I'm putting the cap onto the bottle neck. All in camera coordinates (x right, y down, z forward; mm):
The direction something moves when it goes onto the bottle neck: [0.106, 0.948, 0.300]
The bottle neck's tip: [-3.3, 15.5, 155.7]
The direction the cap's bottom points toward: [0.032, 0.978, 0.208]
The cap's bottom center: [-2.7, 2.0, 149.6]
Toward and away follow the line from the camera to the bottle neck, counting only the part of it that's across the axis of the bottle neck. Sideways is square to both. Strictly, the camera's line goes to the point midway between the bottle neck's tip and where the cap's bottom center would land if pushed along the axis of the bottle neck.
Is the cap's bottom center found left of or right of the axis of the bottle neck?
right
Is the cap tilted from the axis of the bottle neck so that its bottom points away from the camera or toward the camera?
toward
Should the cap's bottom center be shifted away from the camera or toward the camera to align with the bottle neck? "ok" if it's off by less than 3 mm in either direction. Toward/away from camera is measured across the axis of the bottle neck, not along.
ok
